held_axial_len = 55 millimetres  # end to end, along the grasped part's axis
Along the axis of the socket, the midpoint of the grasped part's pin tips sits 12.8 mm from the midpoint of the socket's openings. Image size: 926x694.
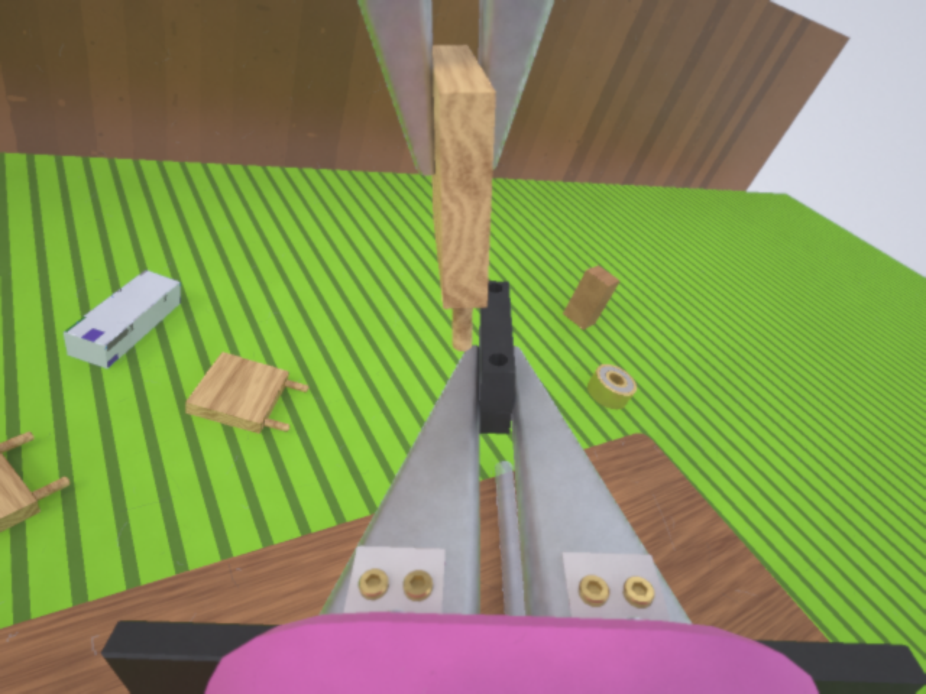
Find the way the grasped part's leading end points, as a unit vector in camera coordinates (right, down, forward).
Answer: [-0.01, 0.80, 0.60]
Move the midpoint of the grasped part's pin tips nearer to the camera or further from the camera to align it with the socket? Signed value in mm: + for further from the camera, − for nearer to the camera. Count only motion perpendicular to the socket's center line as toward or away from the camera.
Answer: +11.7
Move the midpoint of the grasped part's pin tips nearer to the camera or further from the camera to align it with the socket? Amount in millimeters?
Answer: further, 11.7 mm
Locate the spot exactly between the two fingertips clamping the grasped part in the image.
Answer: x=455, y=170
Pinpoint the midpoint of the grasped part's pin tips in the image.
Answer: x=456, y=307
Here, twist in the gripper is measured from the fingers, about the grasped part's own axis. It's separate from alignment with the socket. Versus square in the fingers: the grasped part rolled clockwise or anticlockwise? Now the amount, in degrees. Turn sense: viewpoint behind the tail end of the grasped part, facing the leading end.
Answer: 0°
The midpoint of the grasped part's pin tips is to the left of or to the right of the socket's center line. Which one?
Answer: left
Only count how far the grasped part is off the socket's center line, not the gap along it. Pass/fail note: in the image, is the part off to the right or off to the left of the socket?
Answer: Off to the left
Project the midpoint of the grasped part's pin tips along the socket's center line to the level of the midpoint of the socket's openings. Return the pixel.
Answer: x=456, y=346
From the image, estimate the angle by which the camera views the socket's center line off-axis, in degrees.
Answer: 52°
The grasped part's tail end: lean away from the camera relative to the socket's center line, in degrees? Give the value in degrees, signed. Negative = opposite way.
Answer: +3
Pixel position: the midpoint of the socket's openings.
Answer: x=496, y=320
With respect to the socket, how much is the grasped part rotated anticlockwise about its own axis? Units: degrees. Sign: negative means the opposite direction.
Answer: +6
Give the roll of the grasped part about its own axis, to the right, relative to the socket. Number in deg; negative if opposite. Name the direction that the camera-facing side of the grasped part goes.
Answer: +6
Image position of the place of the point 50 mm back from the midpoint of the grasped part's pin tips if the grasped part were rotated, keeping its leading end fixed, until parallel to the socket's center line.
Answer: x=457, y=94
